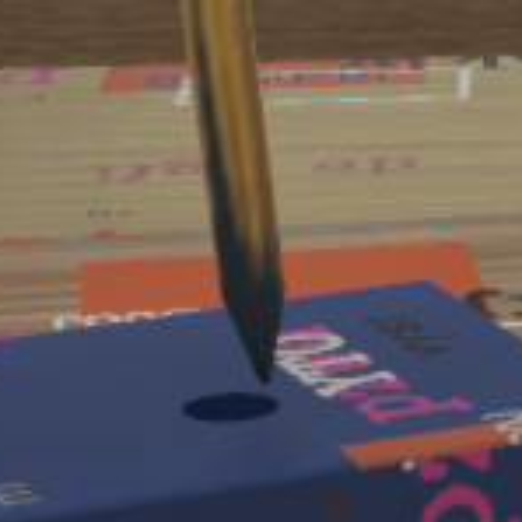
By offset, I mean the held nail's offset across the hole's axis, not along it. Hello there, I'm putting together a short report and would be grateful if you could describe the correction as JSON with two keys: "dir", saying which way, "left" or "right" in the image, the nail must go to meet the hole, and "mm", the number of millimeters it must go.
{"dir": "left", "mm": 2.4}

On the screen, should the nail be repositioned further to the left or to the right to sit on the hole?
It should be repositioned further to the left.

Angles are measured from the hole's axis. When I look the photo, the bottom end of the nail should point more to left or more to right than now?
left

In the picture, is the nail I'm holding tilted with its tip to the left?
No

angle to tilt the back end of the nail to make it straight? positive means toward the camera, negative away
-7°
